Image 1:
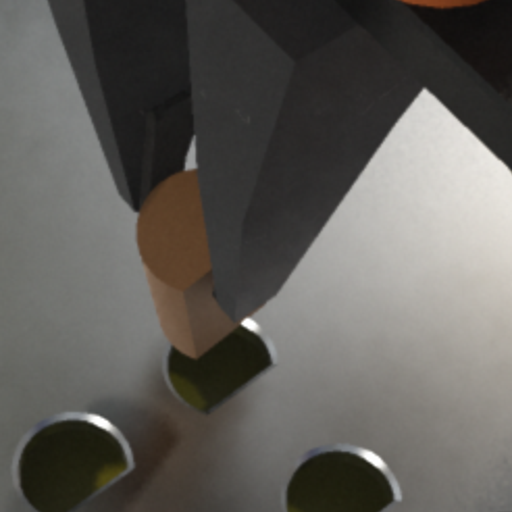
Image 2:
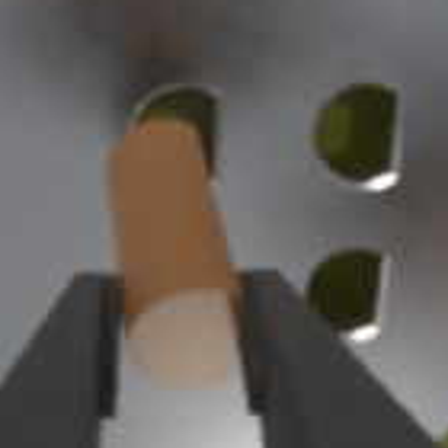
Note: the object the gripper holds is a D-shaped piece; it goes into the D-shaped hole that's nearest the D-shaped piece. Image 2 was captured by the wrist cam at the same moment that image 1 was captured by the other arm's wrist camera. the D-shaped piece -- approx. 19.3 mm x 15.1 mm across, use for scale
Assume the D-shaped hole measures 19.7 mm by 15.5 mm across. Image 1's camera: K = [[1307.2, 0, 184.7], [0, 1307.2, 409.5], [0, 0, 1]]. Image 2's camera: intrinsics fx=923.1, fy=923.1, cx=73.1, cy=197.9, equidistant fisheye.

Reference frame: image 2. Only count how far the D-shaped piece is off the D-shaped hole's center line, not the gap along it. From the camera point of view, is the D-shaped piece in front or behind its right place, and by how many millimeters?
In front, 0.8 mm
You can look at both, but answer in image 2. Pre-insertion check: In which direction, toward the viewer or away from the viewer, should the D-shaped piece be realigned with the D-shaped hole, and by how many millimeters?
Away from the viewer, 0.8 mm
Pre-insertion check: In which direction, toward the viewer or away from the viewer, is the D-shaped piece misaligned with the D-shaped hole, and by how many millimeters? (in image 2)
Toward the viewer, 0.8 mm
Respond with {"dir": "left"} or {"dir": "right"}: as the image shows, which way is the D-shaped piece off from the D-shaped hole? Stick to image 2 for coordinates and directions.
{"dir": "left"}
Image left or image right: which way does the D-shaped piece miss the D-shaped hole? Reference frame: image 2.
Image left
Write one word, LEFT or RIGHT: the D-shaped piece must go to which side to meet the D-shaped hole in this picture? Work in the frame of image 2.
RIGHT
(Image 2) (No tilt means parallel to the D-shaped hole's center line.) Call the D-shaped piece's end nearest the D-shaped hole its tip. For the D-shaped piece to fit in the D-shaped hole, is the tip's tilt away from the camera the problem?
No
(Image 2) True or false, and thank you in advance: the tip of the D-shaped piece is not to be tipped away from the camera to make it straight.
False
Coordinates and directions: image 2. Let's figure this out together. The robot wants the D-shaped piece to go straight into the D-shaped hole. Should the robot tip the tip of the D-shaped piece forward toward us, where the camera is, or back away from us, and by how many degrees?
Back away from us, 13 degrees.
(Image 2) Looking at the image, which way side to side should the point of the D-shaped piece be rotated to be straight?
Right
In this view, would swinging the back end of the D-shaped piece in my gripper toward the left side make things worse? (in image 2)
No
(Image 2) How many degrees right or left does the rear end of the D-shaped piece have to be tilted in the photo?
5° left.
